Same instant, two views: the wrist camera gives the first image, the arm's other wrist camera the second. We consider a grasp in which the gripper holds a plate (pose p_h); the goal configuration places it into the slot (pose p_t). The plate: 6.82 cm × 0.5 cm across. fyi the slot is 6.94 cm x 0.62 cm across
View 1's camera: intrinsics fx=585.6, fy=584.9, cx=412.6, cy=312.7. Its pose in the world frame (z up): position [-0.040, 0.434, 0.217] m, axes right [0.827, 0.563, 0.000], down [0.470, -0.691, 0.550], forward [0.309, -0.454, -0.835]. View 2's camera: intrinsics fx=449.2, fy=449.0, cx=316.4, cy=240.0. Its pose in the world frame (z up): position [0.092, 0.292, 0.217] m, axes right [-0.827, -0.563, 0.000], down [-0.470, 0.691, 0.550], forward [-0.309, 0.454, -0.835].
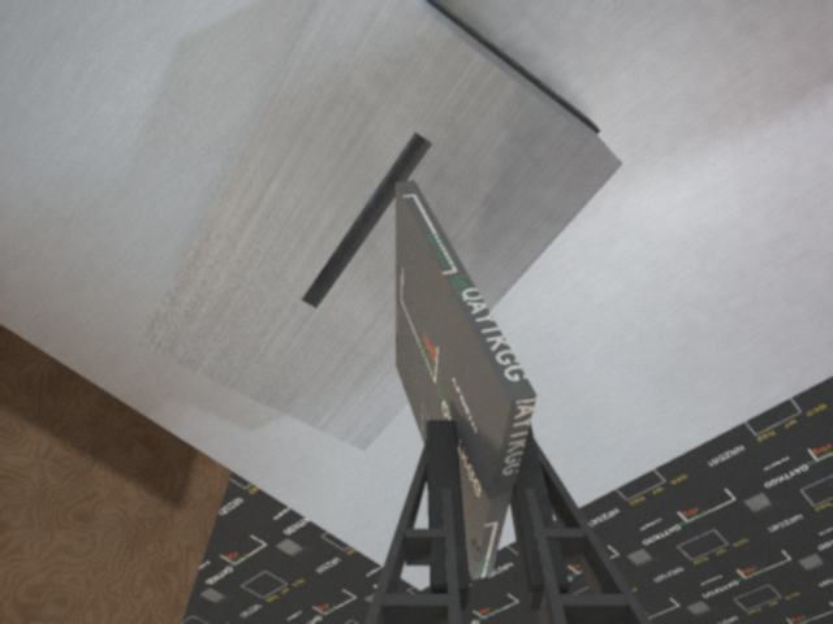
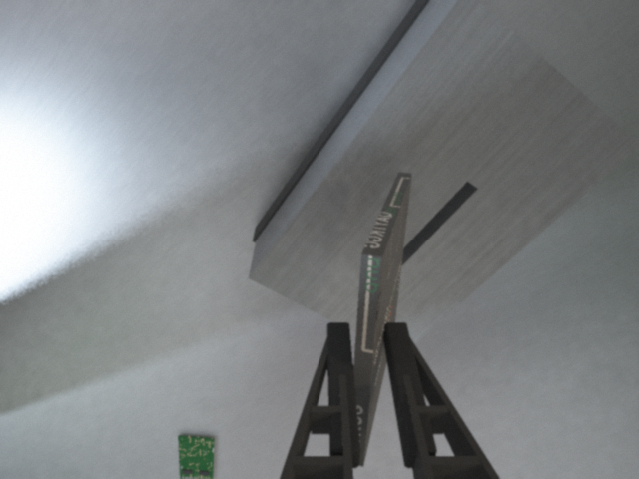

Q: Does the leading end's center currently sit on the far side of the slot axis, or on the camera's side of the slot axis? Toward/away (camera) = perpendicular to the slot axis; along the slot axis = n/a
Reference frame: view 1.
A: far side
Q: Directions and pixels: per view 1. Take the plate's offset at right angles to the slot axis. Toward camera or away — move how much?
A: 6.4 mm toward the camera.
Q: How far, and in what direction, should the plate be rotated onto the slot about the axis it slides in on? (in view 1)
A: 34 degrees clockwise
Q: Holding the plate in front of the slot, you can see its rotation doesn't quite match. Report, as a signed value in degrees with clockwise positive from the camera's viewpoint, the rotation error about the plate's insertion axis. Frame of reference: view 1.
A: -34 degrees
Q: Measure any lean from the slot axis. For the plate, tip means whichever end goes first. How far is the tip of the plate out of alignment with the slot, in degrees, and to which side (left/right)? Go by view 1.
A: 17 degrees, left
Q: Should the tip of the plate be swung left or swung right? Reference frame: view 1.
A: It should be swung right.
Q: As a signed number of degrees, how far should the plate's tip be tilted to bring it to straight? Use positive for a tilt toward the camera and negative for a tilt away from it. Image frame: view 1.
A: -7°
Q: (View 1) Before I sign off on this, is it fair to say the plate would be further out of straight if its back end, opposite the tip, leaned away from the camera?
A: Yes
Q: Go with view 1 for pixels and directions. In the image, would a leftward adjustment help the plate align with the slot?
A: Yes
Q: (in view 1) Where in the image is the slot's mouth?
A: (361, 228)
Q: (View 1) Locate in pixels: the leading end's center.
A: (403, 283)
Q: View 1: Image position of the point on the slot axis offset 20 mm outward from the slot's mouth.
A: (356, 257)
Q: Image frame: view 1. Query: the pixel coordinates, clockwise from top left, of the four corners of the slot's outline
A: (415, 131), (432, 143), (316, 308), (300, 300)
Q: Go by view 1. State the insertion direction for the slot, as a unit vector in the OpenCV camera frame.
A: [0.00, -0.55, 0.84]
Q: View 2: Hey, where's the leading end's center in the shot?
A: (396, 254)
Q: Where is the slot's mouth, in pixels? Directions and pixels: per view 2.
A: (417, 241)
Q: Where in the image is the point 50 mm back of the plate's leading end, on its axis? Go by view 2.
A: (377, 322)
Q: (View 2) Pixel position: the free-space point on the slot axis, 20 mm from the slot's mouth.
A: (426, 268)
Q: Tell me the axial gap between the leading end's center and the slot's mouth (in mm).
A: 21.2 mm
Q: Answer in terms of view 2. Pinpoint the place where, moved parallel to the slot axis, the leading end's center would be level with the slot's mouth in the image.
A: (389, 226)
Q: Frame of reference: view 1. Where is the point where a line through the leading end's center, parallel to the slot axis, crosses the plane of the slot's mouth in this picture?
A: (404, 250)
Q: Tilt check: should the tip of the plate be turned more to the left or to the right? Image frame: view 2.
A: left
